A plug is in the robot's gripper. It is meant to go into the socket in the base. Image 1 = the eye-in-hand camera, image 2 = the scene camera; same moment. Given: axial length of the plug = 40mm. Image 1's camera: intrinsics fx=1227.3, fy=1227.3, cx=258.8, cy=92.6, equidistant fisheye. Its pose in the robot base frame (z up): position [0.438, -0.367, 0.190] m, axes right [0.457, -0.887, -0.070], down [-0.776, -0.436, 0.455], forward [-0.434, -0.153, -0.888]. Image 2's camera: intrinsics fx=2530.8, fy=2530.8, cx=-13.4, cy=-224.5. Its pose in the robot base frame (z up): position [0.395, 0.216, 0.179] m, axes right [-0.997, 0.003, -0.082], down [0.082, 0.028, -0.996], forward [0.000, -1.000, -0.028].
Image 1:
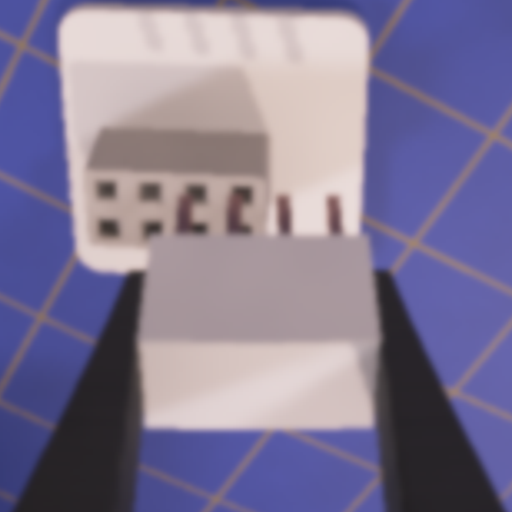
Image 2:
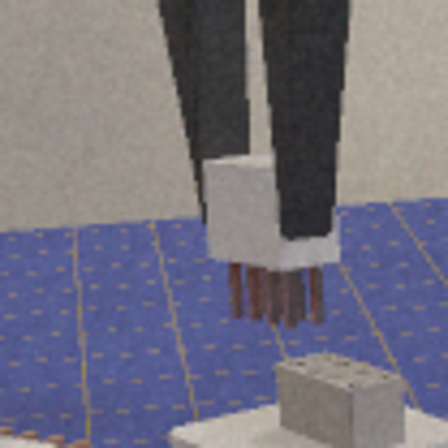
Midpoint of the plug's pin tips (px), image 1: (259, 220)
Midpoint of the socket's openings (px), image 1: (174, 212)
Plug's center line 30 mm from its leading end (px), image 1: (259, 342)
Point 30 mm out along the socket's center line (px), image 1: (149, 316)
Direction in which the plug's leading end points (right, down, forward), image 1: [0.00, -0.51, 0.86]
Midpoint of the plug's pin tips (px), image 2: (277, 320)
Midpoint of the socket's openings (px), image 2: (337, 370)
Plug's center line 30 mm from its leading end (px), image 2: (269, 198)
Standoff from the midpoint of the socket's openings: 10.5 mm
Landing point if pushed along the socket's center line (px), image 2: (281, 362)
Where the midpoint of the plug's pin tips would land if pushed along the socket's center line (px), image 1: (263, 187)

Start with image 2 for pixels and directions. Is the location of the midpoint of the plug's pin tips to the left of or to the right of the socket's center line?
Left

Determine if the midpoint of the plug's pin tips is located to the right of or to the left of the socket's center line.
Left

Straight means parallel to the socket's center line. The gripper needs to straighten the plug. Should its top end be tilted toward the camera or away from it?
toward

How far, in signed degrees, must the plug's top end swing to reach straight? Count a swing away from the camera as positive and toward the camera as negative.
-5°

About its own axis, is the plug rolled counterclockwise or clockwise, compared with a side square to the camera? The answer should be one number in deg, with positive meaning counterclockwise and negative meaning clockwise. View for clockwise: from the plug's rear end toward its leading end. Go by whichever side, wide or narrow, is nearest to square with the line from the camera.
33

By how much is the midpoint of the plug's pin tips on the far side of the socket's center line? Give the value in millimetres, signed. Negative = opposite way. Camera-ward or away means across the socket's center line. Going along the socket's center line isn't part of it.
9.9
